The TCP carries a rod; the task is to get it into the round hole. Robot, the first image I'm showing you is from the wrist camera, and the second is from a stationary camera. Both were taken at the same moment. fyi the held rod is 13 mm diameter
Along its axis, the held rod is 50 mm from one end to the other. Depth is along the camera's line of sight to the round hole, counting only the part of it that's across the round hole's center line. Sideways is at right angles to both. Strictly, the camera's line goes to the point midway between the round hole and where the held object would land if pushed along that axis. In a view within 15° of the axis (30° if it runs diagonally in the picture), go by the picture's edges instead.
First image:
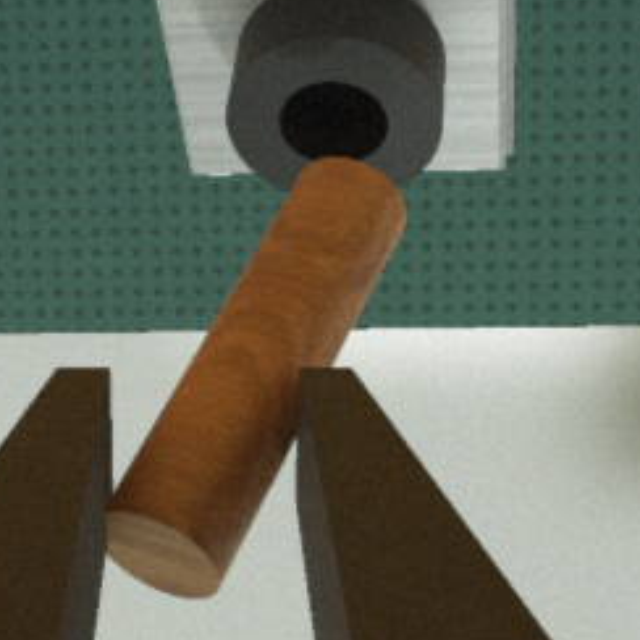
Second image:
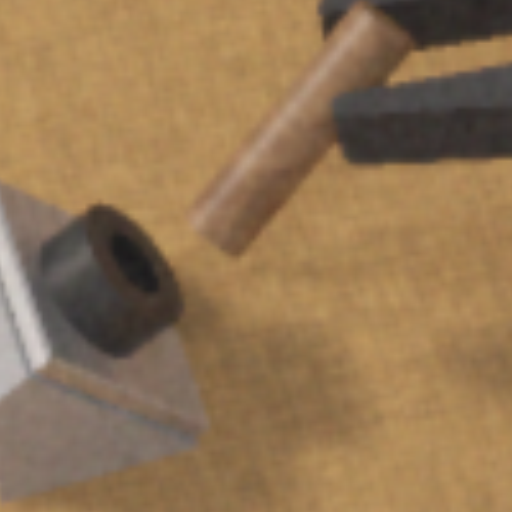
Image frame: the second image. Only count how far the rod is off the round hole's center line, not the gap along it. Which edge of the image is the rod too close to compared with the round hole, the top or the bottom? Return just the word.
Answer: bottom
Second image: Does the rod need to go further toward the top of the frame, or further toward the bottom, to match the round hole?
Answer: Further toward the top
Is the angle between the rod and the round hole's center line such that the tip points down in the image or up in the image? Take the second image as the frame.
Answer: Down
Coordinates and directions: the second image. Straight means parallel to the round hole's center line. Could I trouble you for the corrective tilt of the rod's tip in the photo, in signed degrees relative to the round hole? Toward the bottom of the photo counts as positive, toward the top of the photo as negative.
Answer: -13.1°
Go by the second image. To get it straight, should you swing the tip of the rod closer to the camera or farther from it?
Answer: farther
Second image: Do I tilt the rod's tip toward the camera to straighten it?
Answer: No.
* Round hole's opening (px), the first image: (333,124)
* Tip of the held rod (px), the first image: (351,202)
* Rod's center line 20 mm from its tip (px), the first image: (281,329)
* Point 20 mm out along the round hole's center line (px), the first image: (319,243)
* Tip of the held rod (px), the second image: (212,234)
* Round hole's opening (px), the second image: (134,263)
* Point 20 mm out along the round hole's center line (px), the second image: (215,203)
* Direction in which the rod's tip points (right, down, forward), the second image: [-0.64, 0.72, 0.27]
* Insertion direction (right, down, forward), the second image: [-0.76, 0.49, 0.43]
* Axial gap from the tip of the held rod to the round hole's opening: 16 mm
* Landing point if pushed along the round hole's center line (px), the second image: (148,282)
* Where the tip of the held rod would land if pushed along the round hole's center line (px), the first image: (360,108)
